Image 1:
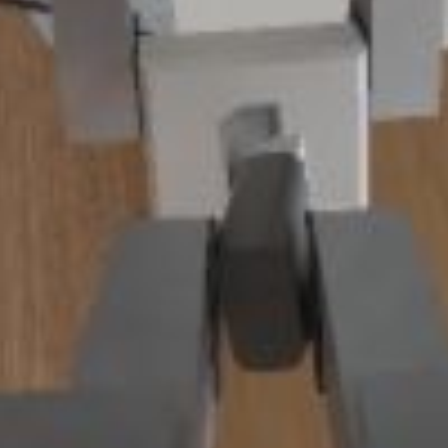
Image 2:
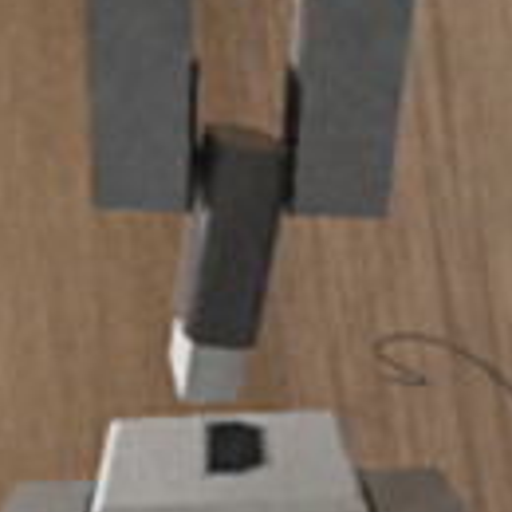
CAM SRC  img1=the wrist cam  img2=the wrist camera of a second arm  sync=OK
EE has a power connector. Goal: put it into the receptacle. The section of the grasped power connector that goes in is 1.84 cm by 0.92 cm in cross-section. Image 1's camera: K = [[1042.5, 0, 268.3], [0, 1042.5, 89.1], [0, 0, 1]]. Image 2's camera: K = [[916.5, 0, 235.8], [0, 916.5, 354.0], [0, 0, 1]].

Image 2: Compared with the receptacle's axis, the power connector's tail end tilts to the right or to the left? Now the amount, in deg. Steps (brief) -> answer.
Tip at (203, 380)
30 mm back along its center line: (233, 202)
If it were straight, that would be at (194, 199)
The difference has a component of 39.3 px to the right
At about 6.56 px/mm, that's 39.3 / 6.56 = 6.0 mm
Its tail end leans asin(6.0 / 30) = 12° that way, so its tip points to the left
Answer: 12 deg right
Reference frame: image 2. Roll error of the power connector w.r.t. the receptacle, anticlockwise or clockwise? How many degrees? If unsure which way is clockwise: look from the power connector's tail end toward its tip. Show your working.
Across its tip, its midline runs from (175, 377) to (230, 382)
Matched to the receptacle, that would run from (175, 376) to (230, 384)
So it's rolled about 7° anticlockwise
Answer: 7 deg anticlockwise
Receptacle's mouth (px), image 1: (251, 156)
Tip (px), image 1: (284, 183)
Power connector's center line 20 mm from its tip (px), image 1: (273, 240)
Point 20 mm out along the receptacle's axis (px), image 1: (261, 206)
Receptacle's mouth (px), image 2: (234, 445)
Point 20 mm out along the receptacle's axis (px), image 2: (230, 335)
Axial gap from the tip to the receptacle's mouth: 12.3 mm
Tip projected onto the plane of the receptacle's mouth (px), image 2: (206, 447)
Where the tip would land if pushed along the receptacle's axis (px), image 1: (276, 154)
